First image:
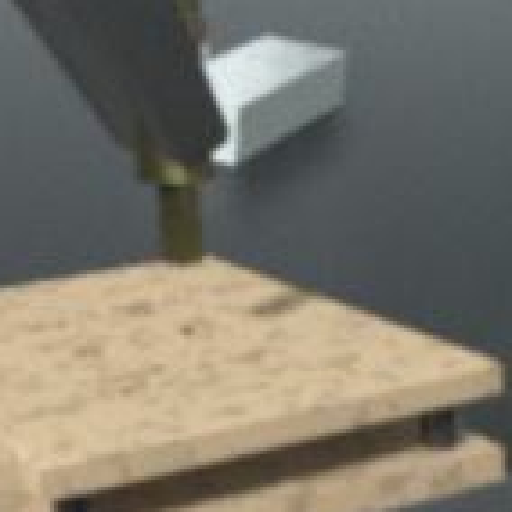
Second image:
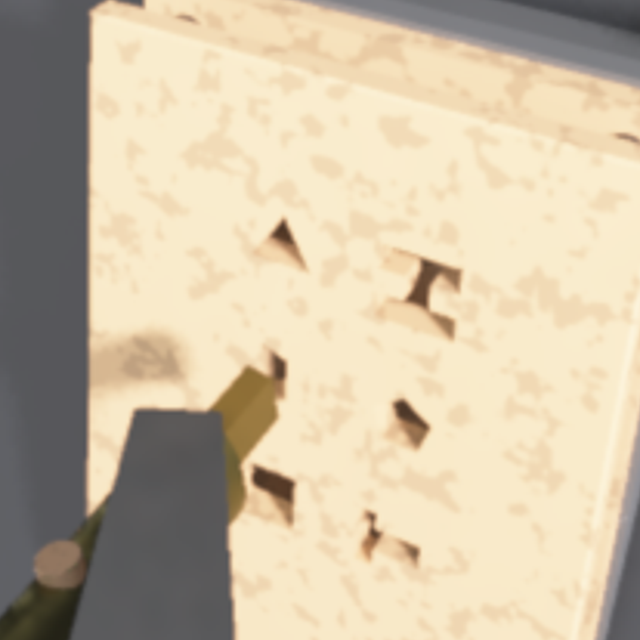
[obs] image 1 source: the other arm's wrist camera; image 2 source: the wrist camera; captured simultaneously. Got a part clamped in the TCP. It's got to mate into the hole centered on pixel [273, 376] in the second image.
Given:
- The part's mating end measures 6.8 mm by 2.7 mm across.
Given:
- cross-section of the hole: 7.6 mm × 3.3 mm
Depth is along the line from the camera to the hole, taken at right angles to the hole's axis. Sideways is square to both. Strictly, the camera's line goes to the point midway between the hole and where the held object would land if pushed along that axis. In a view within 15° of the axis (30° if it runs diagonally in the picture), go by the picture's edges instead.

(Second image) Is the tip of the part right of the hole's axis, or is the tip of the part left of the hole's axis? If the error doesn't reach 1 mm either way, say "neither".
neither
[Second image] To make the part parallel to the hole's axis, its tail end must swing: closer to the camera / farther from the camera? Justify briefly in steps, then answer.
If it were straight, the part would be seen about 45° from end-on
It's seen about 50° from end-on
Its tail end leans 50 - 45 = 5° farther from the camera, so its leading end points closer to the camera
=> Closer
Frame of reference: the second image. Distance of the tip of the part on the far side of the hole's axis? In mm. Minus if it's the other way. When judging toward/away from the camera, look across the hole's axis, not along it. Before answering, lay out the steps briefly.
The second image: leading end at x=265, y=394, hole at x=273, y=376
The first image: leading end at x=180, y=263, hole at x=192, y=331
Let g be the gap along the axis, d the offset away from the second image's camera, and s the offset to the right in the second image
s ≈ 0.6 mm
In the second image it looks 1.8 mm out along the axis: 0.7 g + 0.71 d = 1.8
In the first image it looks 9.1 mm out along the axis: 0.96 g + 0.27 d + 0.01 s = 9.1
Solving: g = 12.1 mm, d = -9.4 mm
=> -9.4
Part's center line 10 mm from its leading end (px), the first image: x=175, y=189
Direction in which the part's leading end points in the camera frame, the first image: [0.06, 0.99, 0.11]
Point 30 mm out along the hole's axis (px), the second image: x=122, y=557
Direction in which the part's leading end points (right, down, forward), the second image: [0.50, -0.38, 0.78]
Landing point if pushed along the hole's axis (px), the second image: x=317, y=330
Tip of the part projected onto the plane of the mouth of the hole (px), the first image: x=186, y=350
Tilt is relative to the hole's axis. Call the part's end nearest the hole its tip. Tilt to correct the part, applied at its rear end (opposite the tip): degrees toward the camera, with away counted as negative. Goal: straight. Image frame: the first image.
4°
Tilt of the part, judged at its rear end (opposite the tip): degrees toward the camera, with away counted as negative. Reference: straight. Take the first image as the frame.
-4°
